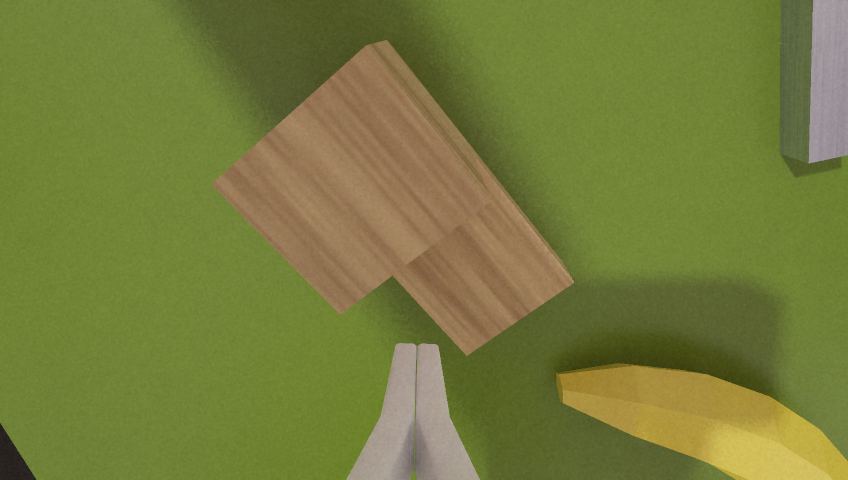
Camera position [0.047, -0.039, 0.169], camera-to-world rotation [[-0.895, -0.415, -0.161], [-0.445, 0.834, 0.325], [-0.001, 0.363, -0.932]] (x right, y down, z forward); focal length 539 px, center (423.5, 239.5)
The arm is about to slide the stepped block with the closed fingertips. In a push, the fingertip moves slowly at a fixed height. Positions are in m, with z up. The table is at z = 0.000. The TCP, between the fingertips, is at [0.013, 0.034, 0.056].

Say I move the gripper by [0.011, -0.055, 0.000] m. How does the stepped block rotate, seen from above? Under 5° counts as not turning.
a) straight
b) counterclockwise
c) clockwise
b

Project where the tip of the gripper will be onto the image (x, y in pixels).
[484, 163]

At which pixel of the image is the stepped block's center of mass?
[397, 187]

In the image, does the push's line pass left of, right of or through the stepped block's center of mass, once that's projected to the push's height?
Right of it

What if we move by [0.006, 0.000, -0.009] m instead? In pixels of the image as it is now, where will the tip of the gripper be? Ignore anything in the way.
[396, 344]
